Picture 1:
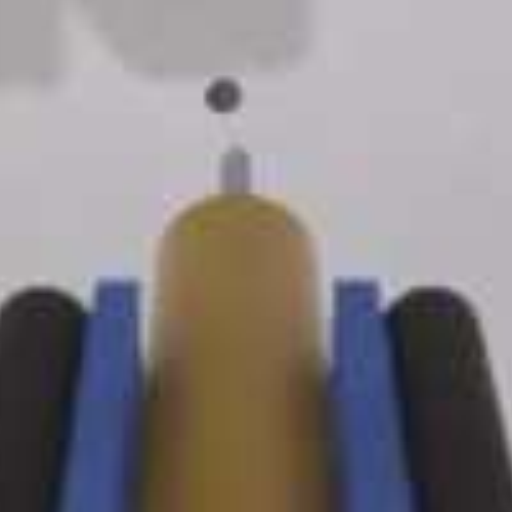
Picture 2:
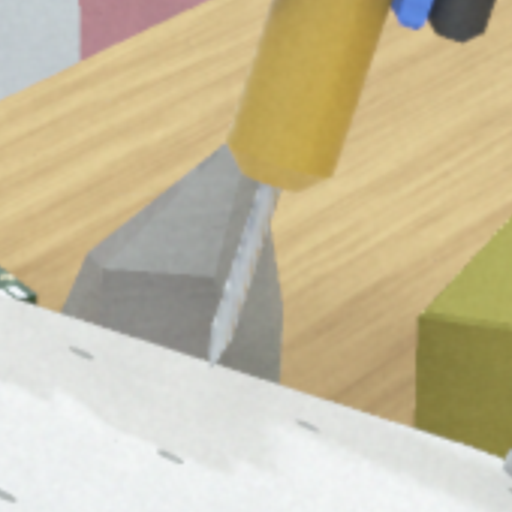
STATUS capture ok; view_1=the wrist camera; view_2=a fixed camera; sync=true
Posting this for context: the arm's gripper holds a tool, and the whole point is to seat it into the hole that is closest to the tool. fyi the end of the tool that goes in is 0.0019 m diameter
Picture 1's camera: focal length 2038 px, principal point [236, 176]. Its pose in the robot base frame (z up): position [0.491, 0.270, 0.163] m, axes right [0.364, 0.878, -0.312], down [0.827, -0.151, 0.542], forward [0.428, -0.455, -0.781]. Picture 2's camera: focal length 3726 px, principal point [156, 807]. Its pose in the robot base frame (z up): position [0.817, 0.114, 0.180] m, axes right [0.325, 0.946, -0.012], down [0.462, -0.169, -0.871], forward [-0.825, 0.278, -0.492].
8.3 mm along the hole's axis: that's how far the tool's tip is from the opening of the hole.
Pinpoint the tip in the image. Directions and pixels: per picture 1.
[236, 146]

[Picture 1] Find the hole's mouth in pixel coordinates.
[224, 96]

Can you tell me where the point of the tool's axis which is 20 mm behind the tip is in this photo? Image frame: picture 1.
[236, 282]

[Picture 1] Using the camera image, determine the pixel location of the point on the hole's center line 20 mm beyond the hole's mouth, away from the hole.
[254, 227]

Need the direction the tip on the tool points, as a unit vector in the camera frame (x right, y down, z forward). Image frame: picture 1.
[0.00, -0.39, 0.92]

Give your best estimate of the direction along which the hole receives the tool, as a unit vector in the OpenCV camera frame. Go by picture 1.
[-0.10, -0.42, 0.90]

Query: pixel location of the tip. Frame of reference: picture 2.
[210, 368]

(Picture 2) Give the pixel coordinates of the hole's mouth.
[170, 456]

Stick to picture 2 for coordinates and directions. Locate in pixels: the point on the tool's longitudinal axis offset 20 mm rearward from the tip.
[286, 137]

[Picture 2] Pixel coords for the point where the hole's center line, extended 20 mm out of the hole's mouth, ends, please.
[267, 240]

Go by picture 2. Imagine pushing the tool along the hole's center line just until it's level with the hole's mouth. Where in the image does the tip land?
[170, 457]

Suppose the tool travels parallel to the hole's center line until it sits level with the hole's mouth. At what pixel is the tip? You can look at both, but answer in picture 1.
[224, 96]

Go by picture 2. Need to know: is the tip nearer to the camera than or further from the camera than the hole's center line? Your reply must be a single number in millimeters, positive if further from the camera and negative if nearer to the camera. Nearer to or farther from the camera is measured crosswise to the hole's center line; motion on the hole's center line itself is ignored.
0.0

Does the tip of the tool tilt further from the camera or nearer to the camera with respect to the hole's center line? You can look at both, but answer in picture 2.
Nearer
